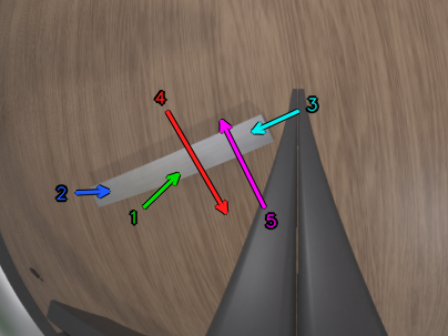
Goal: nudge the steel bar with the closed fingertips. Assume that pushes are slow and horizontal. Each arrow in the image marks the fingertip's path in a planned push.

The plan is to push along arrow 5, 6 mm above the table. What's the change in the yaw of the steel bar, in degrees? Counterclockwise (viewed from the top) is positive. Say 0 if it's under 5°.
15
